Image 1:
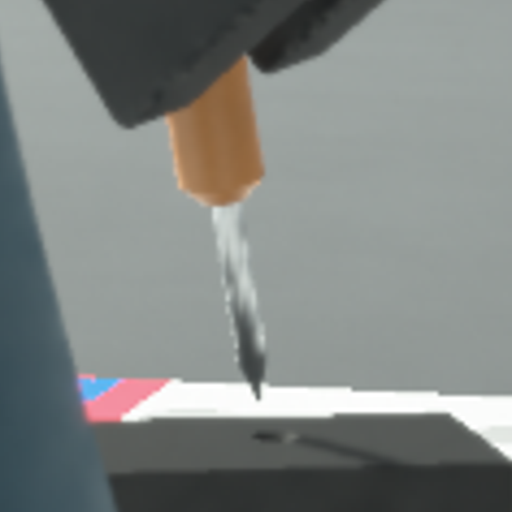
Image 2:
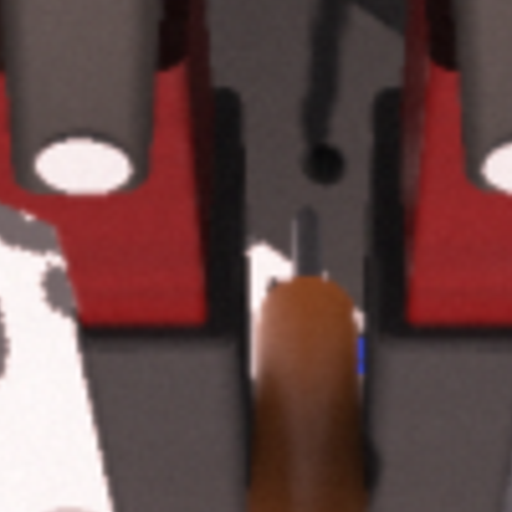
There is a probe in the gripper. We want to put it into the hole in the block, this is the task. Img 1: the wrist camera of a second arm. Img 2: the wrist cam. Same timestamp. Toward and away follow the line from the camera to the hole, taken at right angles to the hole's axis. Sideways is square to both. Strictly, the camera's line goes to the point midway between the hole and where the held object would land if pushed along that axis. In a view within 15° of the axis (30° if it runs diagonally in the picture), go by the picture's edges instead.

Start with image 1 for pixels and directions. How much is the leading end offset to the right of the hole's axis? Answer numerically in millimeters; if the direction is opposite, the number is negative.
-2
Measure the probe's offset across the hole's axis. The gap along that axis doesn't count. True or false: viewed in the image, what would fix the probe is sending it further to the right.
True
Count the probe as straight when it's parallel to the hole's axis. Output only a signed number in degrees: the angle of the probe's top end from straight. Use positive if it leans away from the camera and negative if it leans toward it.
-10
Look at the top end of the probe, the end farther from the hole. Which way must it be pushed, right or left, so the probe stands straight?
Right
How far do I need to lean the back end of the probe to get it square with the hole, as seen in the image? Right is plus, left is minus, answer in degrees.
10°
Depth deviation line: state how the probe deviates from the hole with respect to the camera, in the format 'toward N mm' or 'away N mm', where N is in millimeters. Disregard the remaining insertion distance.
away 3 mm
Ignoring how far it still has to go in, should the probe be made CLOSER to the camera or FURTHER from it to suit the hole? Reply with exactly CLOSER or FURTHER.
CLOSER
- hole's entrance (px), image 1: [275, 436]
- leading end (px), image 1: [259, 401]
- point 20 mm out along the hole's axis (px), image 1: [279, 229]
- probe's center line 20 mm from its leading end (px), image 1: [226, 204]
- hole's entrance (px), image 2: [323, 163]
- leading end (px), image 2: [307, 206]
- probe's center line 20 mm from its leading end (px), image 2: [307, 306]
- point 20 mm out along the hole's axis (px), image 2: [267, 255]
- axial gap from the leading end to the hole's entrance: 3 mm
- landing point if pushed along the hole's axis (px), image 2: [314, 193]
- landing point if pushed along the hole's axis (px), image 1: [258, 430]
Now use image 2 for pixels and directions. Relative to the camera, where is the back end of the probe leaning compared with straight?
Toward the camera
